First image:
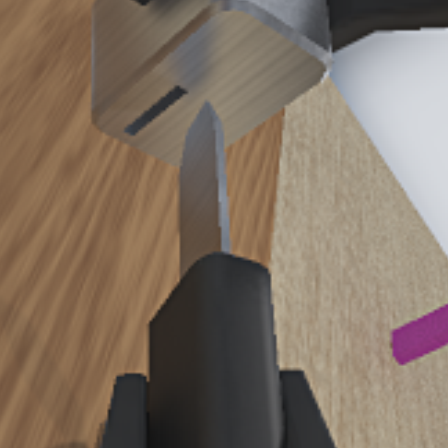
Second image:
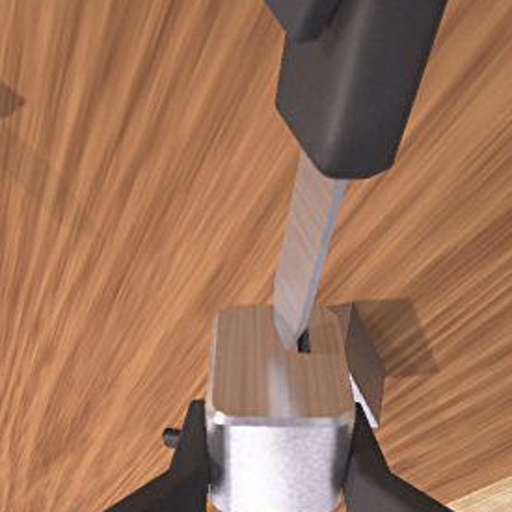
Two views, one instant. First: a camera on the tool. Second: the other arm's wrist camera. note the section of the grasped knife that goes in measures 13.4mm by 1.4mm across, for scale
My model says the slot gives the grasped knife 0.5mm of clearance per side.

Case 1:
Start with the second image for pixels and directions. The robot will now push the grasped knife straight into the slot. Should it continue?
No. Tilt the grasped knife's rear end 7.7° left and 6.9° farther from the camera, pivoting on its tip. Turn it 15.9° clockwise, as seen from its rear end. Shift the grasped knife 4 mm right and 6 mm farther from the camera. Then slide it straight in.
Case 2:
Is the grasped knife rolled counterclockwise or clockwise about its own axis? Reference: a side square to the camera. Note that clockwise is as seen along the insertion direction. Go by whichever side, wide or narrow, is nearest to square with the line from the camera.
counterclockwise
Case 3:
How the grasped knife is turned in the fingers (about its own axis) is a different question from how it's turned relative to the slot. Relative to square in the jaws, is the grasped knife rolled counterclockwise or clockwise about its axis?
clockwise
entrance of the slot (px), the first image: (154, 111)
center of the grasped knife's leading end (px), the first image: (197, 117)
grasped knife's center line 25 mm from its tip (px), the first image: (203, 237)
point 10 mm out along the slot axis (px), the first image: (155, 163)
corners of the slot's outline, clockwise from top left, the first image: (122, 130), (177, 85), (188, 91), (133, 136)
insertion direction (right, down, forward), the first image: [-0.01, -0.95, 0.32]
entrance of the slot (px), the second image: (302, 331)
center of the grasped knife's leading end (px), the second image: (281, 336)
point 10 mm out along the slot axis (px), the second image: (306, 285)
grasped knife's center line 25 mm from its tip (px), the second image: (311, 212)
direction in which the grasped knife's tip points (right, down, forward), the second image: [-0.11, 0.65, 0.75]
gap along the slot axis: 3 mm
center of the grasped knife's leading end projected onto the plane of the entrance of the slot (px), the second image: (280, 348)
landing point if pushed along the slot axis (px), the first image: (197, 103)
